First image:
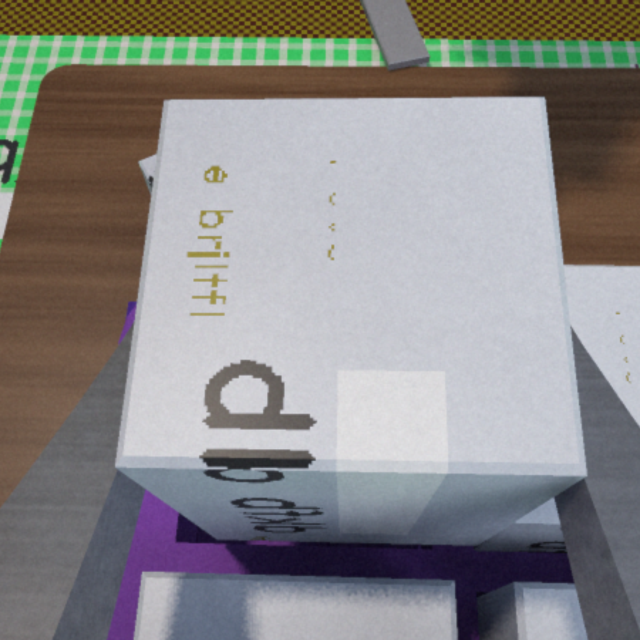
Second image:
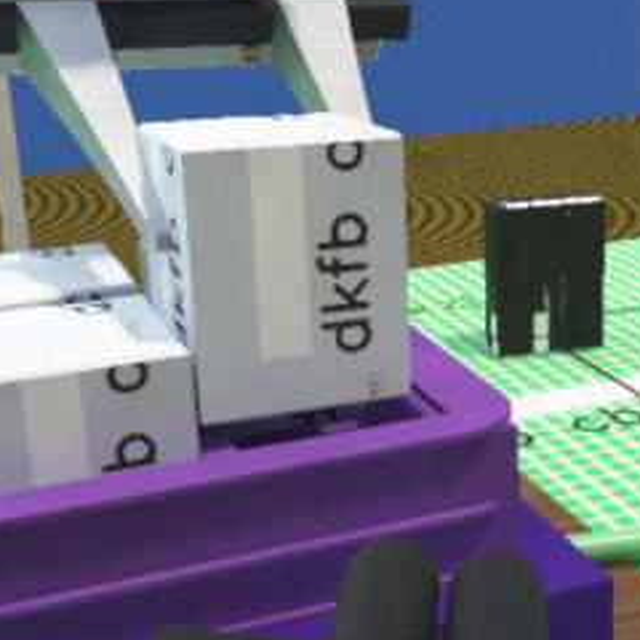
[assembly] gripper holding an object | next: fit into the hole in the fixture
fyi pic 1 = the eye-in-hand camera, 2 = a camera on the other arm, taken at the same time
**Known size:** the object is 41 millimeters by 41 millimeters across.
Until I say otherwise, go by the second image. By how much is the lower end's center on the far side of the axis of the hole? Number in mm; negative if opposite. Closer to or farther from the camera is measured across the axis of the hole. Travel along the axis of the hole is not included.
-1
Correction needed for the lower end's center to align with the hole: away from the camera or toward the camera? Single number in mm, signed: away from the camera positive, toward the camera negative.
1
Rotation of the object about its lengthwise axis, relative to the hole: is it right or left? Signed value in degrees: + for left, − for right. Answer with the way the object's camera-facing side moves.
0
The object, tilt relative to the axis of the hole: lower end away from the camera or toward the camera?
toward
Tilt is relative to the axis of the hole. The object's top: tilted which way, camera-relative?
Away from the camera.
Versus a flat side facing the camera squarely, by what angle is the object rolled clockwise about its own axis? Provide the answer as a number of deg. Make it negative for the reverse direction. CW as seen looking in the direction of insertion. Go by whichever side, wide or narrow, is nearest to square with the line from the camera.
-15
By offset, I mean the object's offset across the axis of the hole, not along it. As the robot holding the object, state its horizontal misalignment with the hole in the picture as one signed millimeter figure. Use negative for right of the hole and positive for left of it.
+7 mm
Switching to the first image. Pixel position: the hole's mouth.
(308, 423)
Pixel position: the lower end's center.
(347, 419)
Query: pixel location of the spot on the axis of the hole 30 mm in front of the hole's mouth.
(303, 348)
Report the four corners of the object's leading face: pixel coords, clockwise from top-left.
(240, 314), (459, 316), (470, 540), (223, 535)
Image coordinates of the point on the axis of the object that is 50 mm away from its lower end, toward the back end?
(349, 267)
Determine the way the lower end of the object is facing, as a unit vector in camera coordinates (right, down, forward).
[0.04, 0.34, 0.94]
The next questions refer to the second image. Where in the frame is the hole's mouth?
(314, 397)
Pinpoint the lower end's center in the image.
(279, 384)
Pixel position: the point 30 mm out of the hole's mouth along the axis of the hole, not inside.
(304, 254)
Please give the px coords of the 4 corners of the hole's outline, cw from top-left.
(187, 382), (376, 352), (449, 413), (238, 451)
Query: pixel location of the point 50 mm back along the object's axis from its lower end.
(265, 135)
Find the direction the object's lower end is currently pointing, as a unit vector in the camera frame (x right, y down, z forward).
[0.01, 0.96, 0.27]
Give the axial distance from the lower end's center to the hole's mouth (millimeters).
4 mm
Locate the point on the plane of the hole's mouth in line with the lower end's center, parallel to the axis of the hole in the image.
(281, 401)
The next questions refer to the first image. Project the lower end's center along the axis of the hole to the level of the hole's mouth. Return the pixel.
(347, 427)
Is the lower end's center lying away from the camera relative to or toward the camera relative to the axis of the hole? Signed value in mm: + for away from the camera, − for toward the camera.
-1
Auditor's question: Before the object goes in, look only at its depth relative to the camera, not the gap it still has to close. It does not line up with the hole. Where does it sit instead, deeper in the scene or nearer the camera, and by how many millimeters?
Nearer the camera, 1 mm
